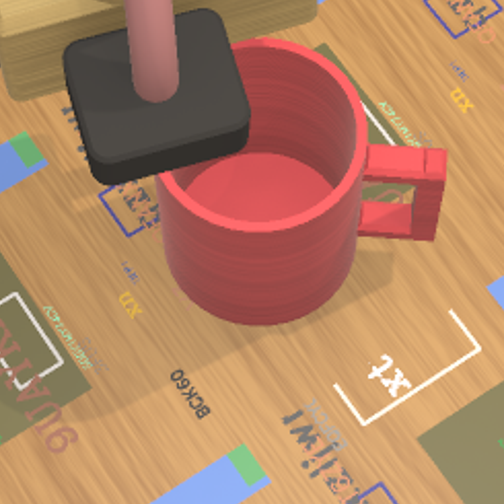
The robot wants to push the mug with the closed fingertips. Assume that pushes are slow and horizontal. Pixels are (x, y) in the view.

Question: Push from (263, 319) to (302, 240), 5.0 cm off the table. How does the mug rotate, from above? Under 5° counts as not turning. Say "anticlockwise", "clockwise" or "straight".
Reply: anticlockwise

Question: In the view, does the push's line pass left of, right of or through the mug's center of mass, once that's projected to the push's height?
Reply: Right of it

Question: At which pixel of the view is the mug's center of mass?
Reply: (276, 195)

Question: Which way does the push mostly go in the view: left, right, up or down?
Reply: up
